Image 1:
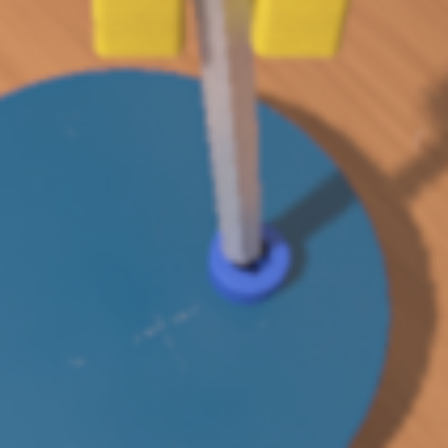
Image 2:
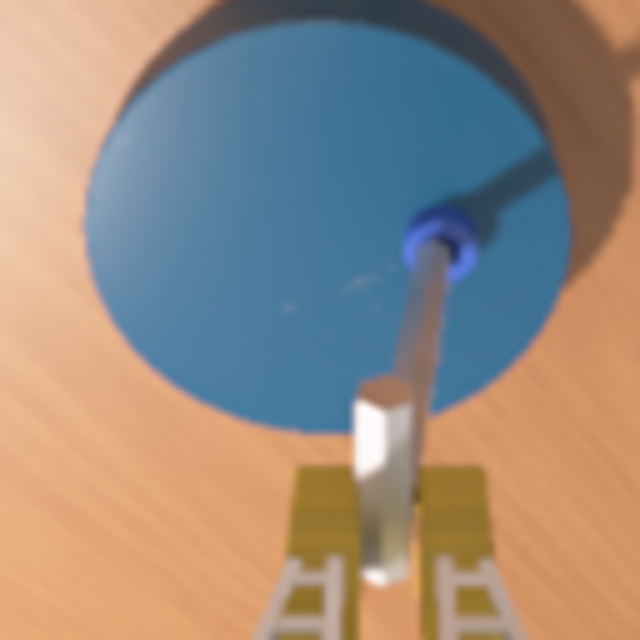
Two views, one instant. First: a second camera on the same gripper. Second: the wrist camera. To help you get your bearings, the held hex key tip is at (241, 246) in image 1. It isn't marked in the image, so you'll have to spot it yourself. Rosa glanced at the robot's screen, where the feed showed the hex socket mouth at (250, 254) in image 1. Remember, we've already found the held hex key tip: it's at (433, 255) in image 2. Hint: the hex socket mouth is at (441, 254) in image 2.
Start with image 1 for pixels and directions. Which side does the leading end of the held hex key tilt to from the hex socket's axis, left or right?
Right

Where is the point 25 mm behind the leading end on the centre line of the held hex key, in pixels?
(236, 179)

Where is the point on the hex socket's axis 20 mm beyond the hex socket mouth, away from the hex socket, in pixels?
(262, 205)

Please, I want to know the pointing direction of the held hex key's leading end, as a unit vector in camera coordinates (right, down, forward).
[0.12, 0.53, 0.84]

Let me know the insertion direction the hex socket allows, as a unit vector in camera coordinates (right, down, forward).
[0.01, 0.52, 0.85]

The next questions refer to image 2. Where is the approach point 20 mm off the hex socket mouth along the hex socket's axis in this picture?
(446, 313)

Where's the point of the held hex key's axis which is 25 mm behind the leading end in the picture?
(421, 329)

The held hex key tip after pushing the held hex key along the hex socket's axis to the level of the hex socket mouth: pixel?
(433, 250)

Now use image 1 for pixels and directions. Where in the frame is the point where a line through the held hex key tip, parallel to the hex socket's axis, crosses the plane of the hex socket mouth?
(240, 250)

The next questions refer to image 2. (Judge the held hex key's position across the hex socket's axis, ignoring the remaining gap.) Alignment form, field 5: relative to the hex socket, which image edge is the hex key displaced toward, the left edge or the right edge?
Left edge
